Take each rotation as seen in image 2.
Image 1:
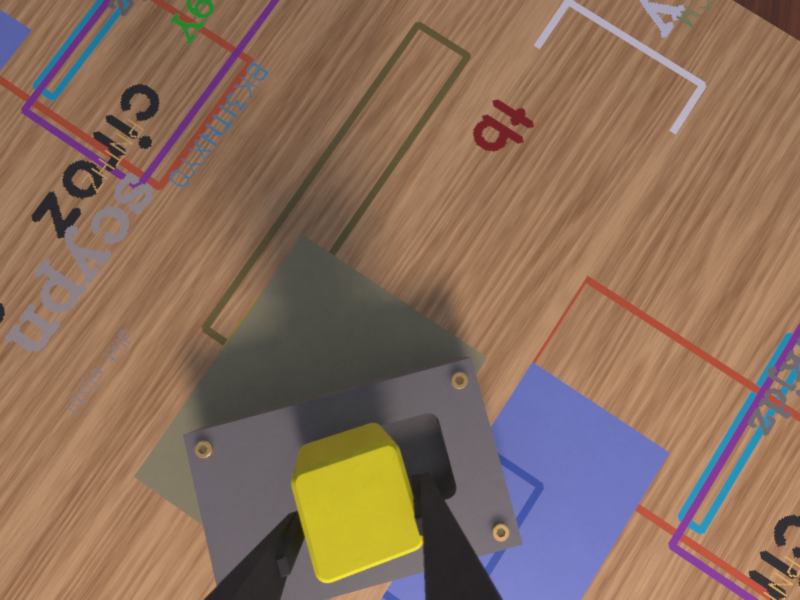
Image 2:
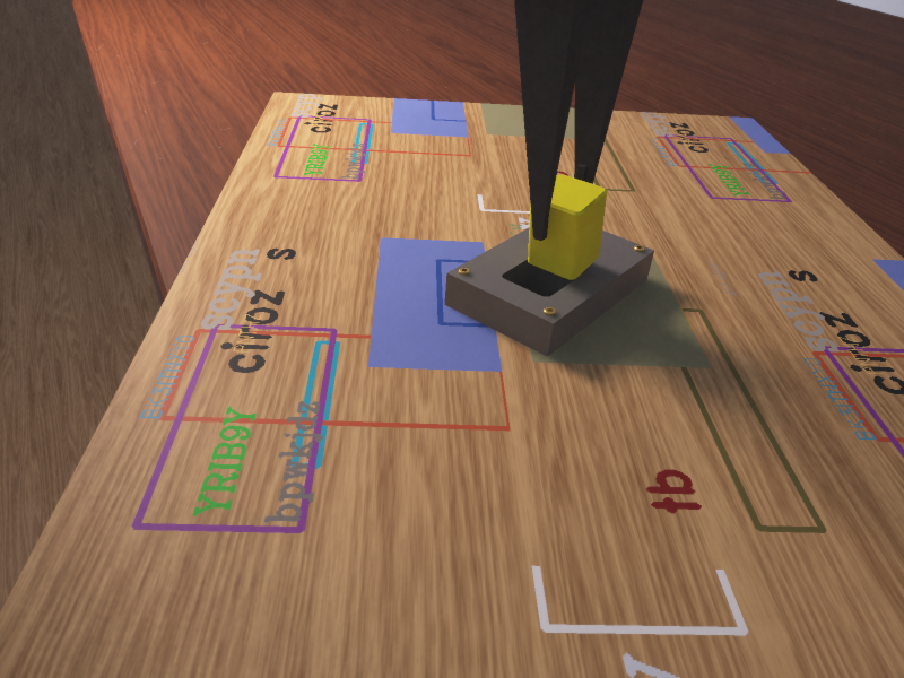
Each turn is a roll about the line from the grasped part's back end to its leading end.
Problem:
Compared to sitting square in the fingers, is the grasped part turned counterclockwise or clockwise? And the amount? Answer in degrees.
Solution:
0.0 degrees
